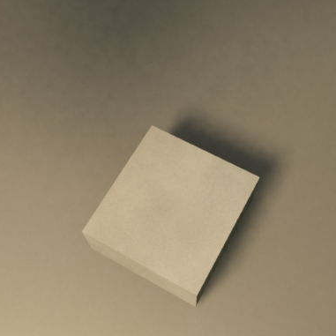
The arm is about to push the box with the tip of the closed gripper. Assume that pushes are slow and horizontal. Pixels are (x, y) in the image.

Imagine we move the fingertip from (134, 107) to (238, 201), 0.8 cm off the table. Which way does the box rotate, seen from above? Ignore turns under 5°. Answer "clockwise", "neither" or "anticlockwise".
clockwise
